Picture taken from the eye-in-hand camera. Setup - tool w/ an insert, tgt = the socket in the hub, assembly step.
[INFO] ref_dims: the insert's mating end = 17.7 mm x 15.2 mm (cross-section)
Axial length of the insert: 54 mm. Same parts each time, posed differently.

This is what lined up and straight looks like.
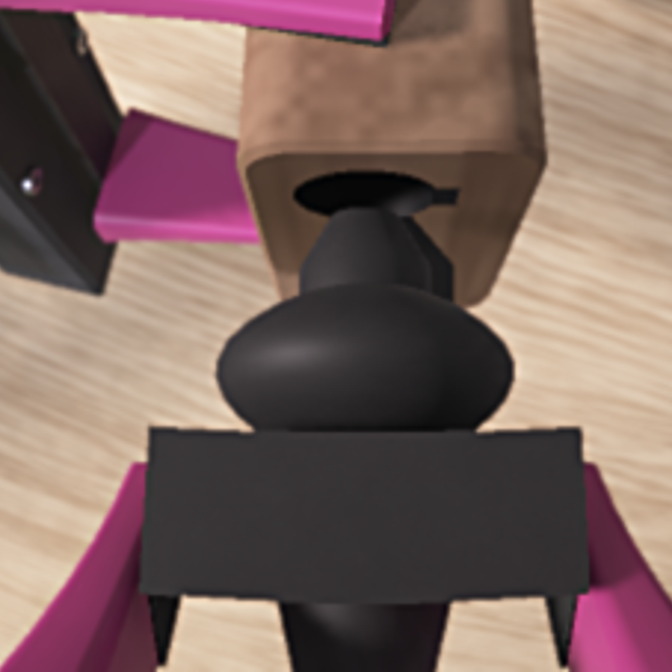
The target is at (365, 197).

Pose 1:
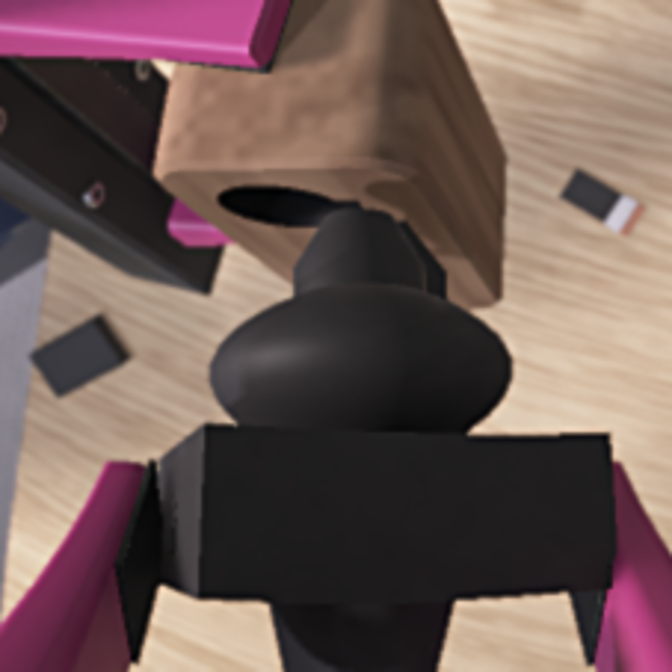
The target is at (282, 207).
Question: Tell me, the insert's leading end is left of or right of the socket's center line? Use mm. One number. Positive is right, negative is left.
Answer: +9.7
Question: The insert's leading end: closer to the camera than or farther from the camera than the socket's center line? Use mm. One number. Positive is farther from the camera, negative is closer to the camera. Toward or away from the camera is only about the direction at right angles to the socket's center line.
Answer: -12.2
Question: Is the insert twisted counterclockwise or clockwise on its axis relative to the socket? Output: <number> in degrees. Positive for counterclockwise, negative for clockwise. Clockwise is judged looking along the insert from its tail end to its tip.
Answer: -33.0

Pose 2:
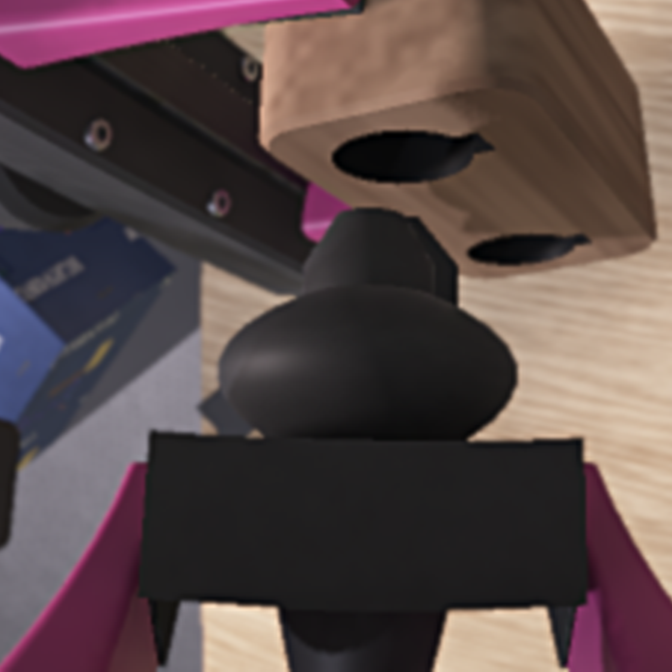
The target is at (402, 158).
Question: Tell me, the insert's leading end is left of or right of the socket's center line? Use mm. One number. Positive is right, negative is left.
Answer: -3.8
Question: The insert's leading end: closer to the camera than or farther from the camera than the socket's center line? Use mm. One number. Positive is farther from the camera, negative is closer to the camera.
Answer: -1.7
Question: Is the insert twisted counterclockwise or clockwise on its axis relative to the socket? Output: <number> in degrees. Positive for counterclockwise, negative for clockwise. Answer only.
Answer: -27.4

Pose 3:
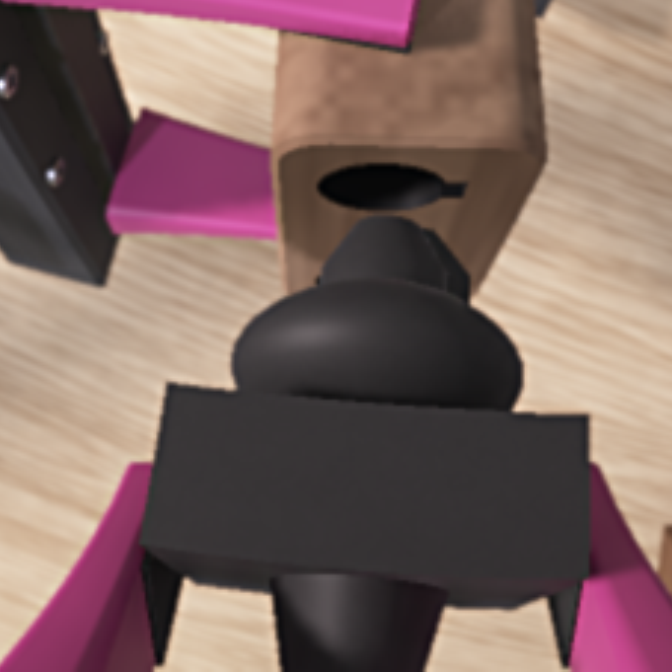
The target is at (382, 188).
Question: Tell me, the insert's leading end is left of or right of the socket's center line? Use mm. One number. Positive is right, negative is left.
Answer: +0.8
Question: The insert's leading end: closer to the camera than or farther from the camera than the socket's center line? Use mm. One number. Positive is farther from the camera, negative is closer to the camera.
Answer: -7.7
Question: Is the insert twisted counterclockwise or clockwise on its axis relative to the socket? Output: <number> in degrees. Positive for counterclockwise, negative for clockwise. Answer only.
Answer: +1.4

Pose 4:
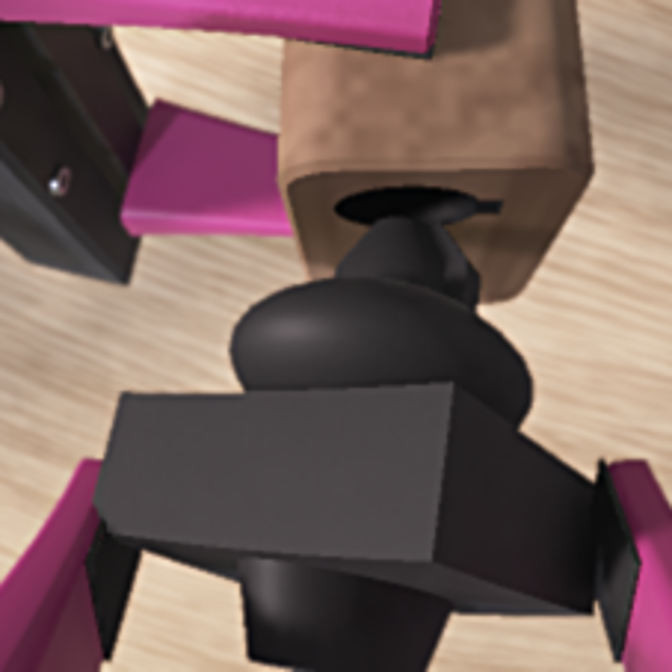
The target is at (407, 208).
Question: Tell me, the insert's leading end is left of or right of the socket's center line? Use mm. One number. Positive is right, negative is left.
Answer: -0.4
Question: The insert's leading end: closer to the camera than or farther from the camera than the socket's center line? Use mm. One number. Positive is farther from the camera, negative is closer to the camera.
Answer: +6.7
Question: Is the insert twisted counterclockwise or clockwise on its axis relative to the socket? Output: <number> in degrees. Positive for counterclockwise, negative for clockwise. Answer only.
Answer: +30.7

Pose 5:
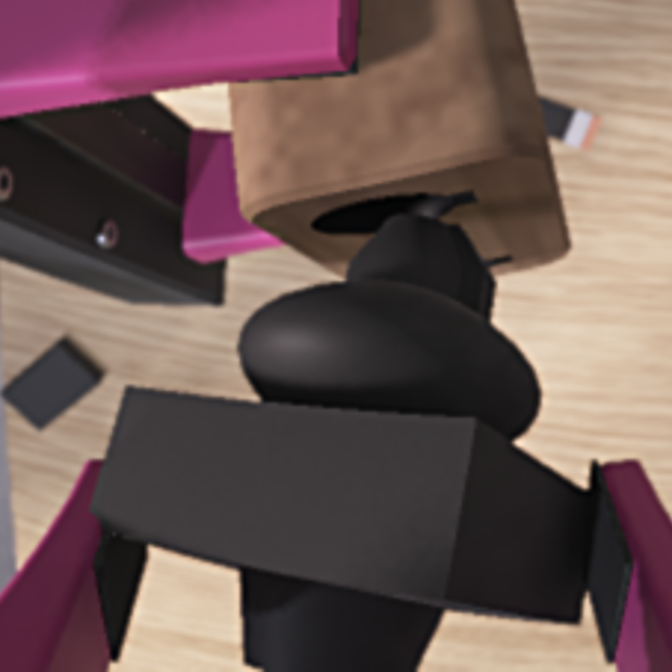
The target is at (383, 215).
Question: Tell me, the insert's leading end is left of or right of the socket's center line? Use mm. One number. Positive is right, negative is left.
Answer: +4.1
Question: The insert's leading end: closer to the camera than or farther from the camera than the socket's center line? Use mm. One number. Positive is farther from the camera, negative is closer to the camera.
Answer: +2.8
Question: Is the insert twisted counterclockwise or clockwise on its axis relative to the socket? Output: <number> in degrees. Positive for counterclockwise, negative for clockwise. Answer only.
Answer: +13.9

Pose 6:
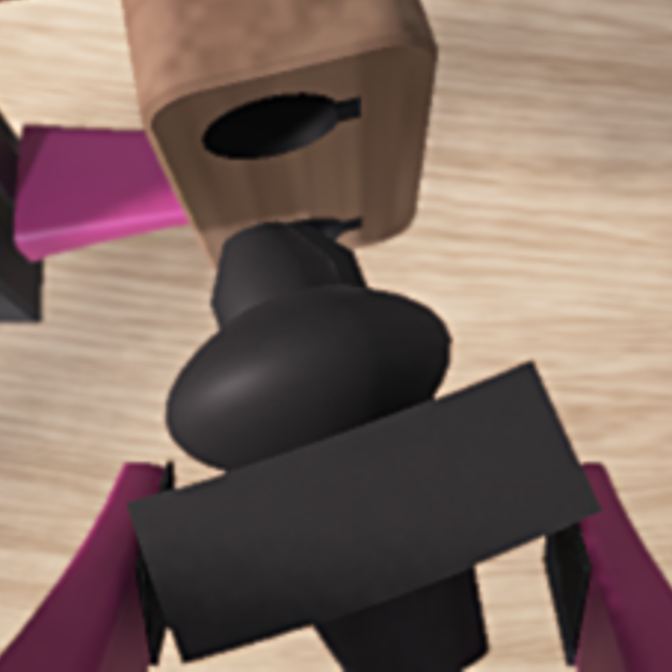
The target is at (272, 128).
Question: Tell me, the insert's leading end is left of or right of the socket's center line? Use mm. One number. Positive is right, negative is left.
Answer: -5.1
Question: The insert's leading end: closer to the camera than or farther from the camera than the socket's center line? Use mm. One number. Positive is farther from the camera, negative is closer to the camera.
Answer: +2.7
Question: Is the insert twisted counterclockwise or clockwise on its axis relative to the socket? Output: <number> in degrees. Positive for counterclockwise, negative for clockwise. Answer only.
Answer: 0.0
